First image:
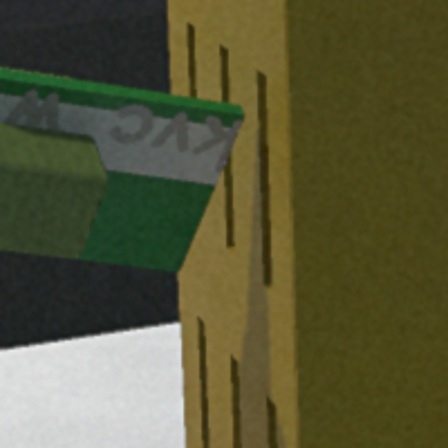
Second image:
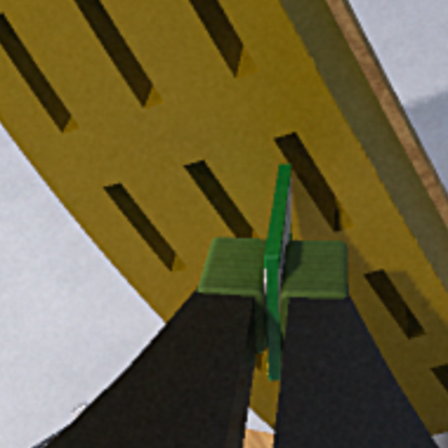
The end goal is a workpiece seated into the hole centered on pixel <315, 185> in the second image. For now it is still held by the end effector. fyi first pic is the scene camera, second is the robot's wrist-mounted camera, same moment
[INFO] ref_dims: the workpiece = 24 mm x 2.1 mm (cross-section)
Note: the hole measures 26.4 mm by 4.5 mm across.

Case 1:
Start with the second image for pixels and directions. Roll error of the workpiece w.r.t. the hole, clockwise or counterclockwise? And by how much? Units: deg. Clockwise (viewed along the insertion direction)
clockwise, 24°
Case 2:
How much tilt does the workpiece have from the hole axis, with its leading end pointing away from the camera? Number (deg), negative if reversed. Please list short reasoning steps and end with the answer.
Leading end at (285, 220)
30 mm back along its center line: (274, 315)
If it were straight, that would be at (272, 351)
The difference has a component of 30.3 px towards the camera
At about 3.65 px/mm, that's 30.3 / 3.65 = 8.3 mm
Its tail end leans asin(8.3 / 30) = 16° that way, so its leading end points away from the camera
Answer: 16
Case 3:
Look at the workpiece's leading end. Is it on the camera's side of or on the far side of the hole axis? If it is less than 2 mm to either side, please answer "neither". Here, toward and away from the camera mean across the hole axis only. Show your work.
The second image: leading end at (285, 220), hole at (315, 185)
The first image: leading end at (210, 190), hole at (264, 181)
Let g be the gap along the axis, d the offset away from the second image's camera, and s the offset to the right in the second image
s ≈ -4.9 mm
In the second image it looks 7.1 mm out along the axis: 0.68 g + 0.73 d + 0.02 s = 7.1
In the first image it looks 6.5 mm out along the axis: 0.97 g + 0.16 d - 0.18 s = 6.5
Solving: g = 4.9 mm, d = 5.3 mm
Answer: far side
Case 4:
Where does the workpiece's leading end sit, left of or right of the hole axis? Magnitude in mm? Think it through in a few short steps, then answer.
Leading end at (285, 220), hole at (315, 185)
Gap along the axis ≈ 5.0 mm
Pushed straight in, it lands at (287, 202)
Its miss has a component of 26.7 px left
Scale that way ≈ 5.42 px/mm
Offset = 26.7 / 5.42 = 4.9 mm
Answer: left, 4.9 mm
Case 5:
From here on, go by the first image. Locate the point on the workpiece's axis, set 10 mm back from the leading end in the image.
(134, 179)
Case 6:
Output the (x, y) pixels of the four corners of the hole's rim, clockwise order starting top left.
(256, 68), (266, 75), (272, 293), (263, 283)
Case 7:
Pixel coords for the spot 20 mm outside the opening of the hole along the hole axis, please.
(99, 195)
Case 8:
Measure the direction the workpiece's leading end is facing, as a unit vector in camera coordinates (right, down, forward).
[0.94, 0.13, 0.32]
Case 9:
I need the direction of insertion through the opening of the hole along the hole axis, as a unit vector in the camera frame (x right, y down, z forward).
[0.99, -0.09, 0.15]
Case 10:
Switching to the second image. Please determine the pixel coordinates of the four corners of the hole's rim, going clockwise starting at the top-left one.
(272, 138), (295, 131), (355, 226), (334, 232)
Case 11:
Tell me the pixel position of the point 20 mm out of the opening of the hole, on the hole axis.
(311, 264)
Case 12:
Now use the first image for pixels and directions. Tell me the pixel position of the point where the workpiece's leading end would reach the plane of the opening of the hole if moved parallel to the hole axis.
(251, 186)
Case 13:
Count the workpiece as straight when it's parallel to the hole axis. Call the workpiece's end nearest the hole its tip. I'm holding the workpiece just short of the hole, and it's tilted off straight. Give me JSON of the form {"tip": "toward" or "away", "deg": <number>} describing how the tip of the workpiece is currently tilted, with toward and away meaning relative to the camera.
{"tip": "away", "deg": 11}
